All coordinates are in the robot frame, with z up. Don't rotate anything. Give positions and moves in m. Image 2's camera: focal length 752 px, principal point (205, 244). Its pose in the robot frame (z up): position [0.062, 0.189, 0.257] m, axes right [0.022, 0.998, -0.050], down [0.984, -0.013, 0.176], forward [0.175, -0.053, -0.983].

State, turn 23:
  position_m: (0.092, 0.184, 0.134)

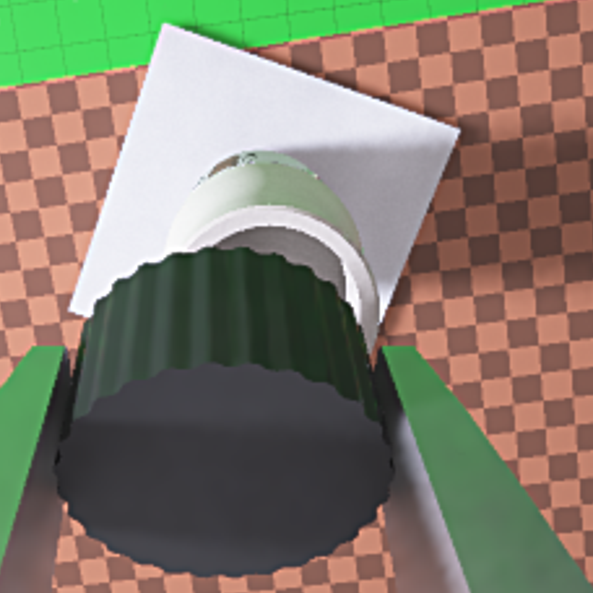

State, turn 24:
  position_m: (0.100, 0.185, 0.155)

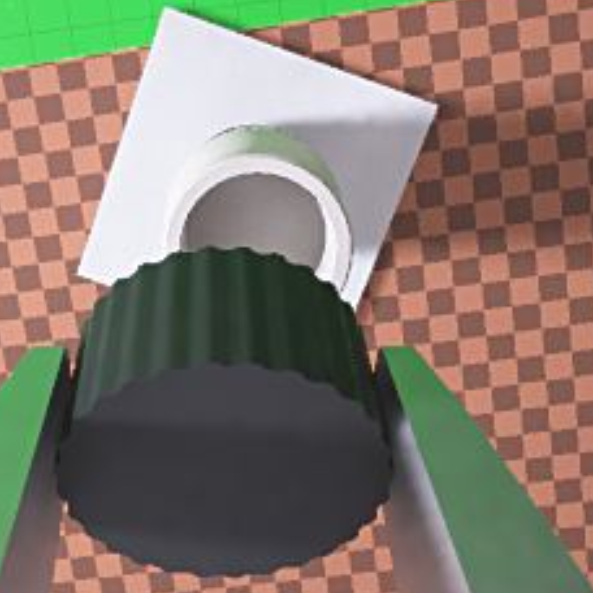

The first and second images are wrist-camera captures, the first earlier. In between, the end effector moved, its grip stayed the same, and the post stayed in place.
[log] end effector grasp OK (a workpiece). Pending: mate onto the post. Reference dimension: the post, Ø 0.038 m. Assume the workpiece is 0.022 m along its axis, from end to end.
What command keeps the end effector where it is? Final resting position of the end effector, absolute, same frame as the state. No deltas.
(0.100, 0.185, 0.155)
